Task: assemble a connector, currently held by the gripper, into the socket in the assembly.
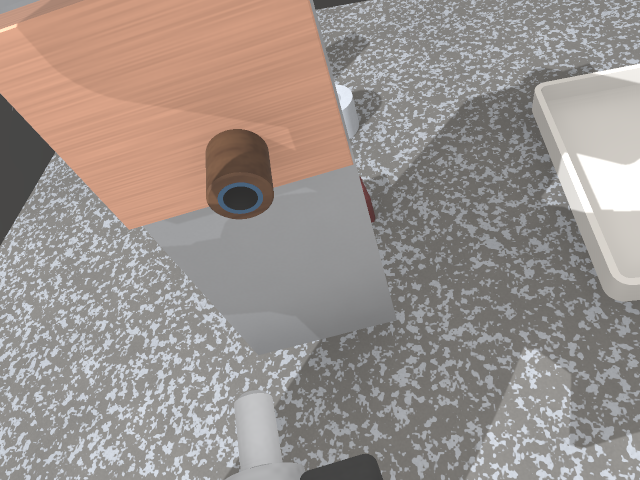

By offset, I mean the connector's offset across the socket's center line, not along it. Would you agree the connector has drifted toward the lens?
No
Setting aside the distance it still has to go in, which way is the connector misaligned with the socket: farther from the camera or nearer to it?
Farther
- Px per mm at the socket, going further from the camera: 3.8
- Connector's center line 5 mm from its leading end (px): (257, 430)
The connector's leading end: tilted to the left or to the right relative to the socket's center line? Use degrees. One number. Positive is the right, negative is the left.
-3
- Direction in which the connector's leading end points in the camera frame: [-0.21, -0.76, 0.62]
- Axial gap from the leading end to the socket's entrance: 35 mm
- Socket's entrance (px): (240, 198)
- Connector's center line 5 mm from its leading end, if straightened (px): (255, 431)
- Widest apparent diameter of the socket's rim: 35 px
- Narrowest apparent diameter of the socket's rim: 24 px
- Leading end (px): (252, 395)
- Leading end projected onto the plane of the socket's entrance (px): (240, 215)
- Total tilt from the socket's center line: 4°
